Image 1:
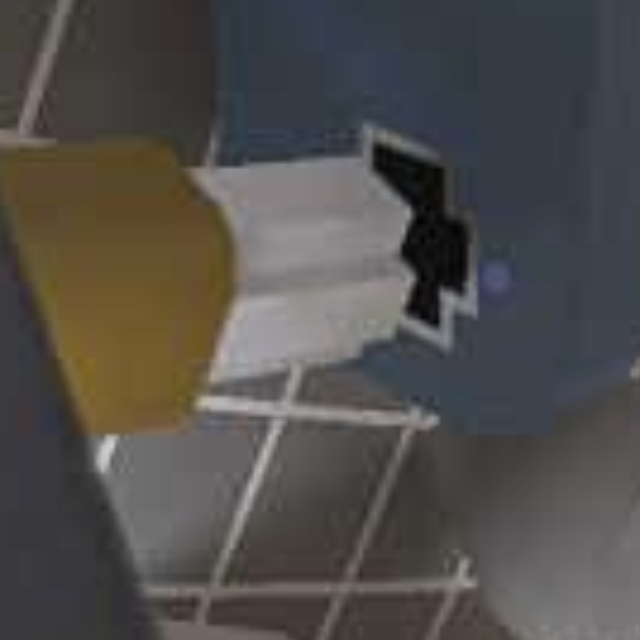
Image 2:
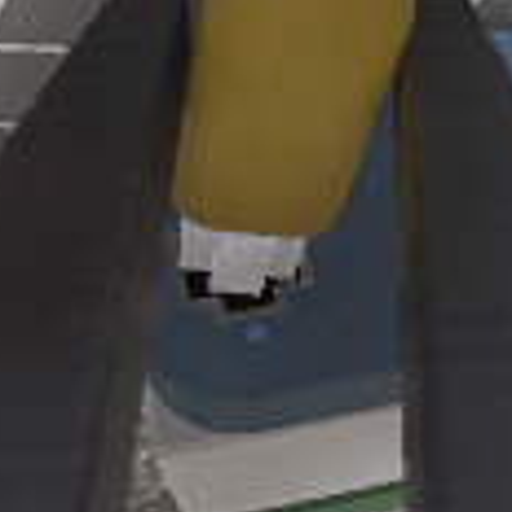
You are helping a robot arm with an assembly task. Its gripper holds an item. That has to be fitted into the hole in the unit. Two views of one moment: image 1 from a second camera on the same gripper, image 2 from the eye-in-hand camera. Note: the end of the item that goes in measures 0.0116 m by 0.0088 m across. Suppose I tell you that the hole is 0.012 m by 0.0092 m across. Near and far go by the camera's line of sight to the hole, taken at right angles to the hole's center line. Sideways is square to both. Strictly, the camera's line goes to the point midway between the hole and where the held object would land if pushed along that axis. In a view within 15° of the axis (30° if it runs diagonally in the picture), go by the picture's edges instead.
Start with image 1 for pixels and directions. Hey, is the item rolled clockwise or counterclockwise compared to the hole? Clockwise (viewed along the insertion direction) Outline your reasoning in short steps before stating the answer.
Across its tip, its midline runs from (335, 327) to (387, 182)
Matched to the hole, that would run from (347, 338) to (373, 172)
So it's rolled about 14° clockwise
=> Clockwise
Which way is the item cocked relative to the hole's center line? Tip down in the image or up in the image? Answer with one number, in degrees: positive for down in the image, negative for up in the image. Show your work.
Tip at (360, 257)
20 mm back along its center line: (93, 290)
If it were straight, that would be at (109, 360)
The difference has a component of 70.3 px up in the image
At about 16.77 px/mm, that's 70.3 / 16.77 = 4.2 mm
Its back end leans asin(4.2 / 20) = 12° that way, so its tip points down in the image
=> 12
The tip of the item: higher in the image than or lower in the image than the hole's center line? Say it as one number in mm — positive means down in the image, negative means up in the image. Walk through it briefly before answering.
Tip at (360, 257), hole at (407, 235)
Gap along the axis ≈ 4.3 mm
Pushed straight in, it lands at (407, 236)
Its miss has a component of 1.4 px down in the image
Scale that way ≈ 14.8 px/mm
Offset = 1.4 / 14.8 = 0.1 mm
=> 0.1
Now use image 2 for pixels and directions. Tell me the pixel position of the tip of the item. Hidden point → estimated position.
(236, 246)
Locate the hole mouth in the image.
(239, 259)
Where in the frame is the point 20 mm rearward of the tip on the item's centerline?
(264, 146)
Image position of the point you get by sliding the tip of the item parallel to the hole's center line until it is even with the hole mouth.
(238, 260)
